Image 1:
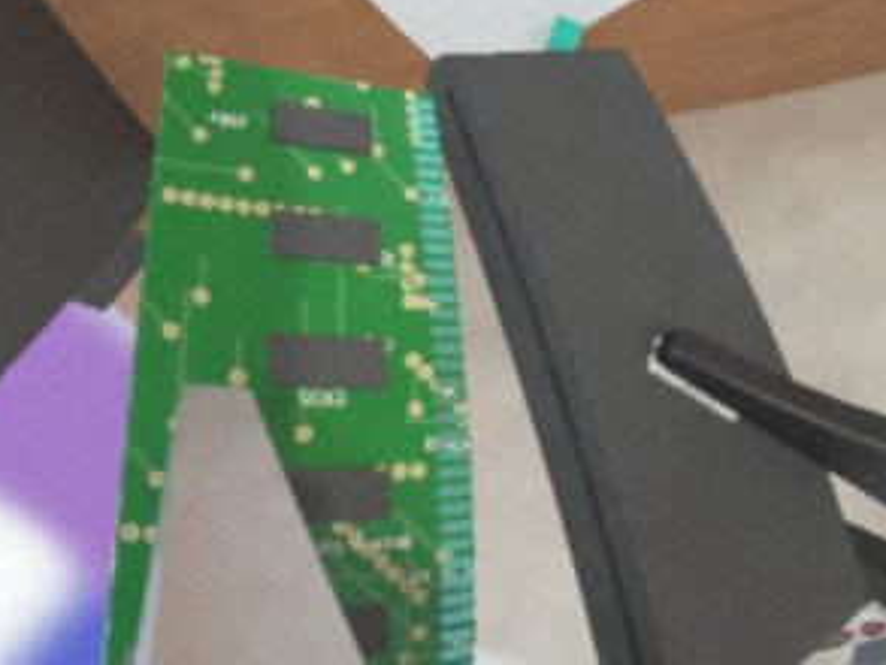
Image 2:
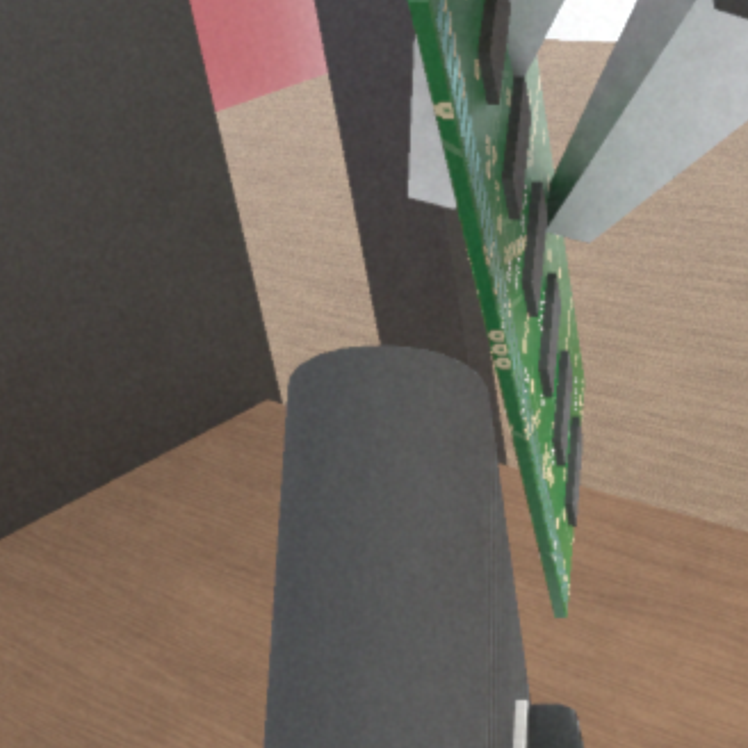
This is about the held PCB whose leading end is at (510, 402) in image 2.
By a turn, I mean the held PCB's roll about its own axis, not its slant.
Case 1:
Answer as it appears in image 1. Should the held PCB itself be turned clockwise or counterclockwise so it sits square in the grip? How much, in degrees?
counterclockwise, 26 deg
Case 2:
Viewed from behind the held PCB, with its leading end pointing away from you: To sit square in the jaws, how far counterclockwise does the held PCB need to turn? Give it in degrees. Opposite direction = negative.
26
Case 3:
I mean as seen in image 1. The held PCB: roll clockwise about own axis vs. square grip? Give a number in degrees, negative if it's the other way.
26
